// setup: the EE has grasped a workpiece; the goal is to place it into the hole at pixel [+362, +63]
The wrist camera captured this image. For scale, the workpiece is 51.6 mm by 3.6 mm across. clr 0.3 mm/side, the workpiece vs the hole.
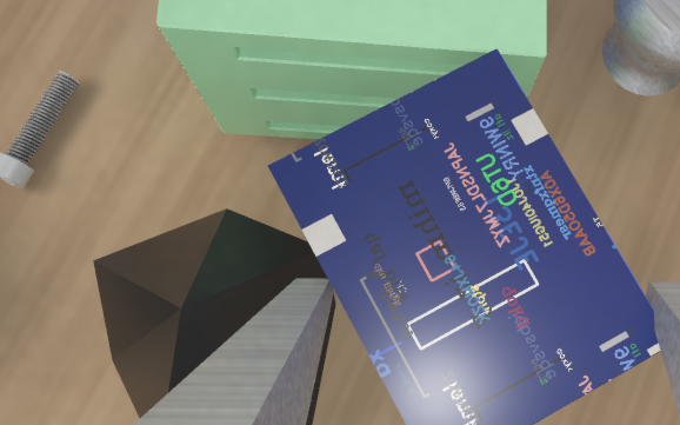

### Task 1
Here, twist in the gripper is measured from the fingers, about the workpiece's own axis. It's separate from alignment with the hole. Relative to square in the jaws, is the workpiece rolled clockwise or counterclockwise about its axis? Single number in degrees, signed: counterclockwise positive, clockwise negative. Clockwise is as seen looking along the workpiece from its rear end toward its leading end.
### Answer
0

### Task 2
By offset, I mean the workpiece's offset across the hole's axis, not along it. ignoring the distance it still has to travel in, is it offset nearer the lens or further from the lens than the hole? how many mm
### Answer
nearer the lens, 6.5 mm

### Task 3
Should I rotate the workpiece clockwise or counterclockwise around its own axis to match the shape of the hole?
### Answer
Clockwise

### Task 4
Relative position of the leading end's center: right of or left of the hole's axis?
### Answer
Right

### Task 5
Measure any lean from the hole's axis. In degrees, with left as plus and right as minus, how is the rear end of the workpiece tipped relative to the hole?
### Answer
-30°

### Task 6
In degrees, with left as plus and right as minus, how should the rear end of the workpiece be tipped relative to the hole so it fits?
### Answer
+30°

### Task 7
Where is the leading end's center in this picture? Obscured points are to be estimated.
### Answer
(385, 109)

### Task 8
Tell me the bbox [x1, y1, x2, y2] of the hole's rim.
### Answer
[234, 48, 485, 77]

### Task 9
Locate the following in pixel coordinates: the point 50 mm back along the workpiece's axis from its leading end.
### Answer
(507, 325)

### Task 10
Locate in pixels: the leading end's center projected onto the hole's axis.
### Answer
(360, 120)

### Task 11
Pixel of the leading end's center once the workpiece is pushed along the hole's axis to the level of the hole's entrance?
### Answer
(387, 49)

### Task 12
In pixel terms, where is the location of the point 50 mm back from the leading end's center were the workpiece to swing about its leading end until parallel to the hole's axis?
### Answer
(374, 357)
